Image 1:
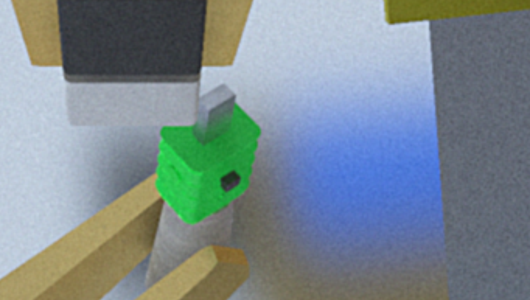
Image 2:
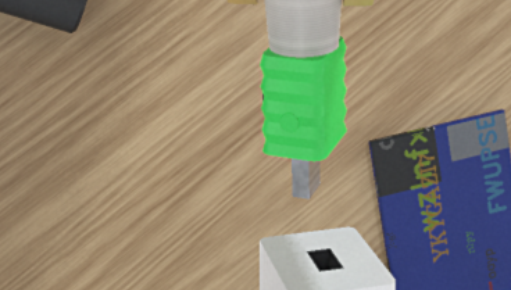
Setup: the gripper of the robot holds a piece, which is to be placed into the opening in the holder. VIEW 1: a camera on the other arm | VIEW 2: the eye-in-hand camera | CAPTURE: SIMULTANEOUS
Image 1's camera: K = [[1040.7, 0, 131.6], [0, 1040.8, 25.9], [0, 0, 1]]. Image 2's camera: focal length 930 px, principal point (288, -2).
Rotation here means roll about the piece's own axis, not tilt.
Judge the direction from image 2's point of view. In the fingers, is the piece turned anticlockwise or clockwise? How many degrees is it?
20 deg clockwise

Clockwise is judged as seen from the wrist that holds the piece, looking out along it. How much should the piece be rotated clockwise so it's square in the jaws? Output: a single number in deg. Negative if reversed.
-20

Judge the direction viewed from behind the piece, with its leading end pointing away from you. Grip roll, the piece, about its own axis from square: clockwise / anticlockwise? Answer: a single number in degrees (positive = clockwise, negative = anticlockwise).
+20

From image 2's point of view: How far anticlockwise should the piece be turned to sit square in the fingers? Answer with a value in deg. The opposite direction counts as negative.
+20
